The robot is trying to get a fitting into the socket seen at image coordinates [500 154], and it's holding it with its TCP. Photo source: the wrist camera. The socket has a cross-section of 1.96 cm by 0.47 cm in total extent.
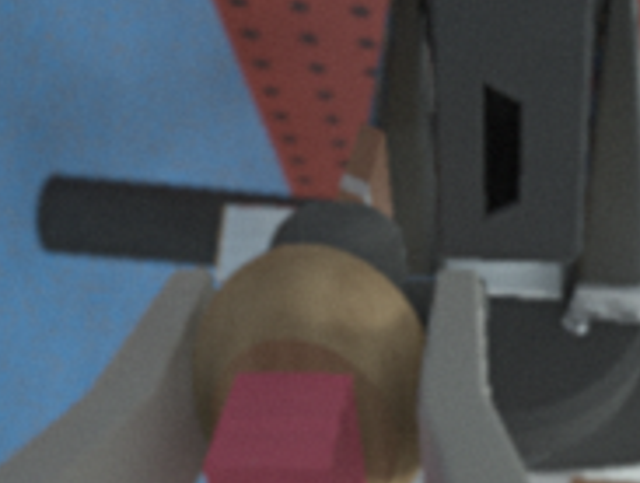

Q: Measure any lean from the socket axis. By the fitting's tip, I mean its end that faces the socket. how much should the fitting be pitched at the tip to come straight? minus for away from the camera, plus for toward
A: -3.9°
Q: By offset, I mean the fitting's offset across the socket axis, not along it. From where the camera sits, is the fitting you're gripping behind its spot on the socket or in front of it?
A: Behind
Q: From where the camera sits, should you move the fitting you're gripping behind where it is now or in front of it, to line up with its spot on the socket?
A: In front
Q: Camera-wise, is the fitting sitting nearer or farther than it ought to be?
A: farther
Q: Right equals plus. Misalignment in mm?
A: -15.4 mm
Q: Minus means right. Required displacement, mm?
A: -15.4 mm
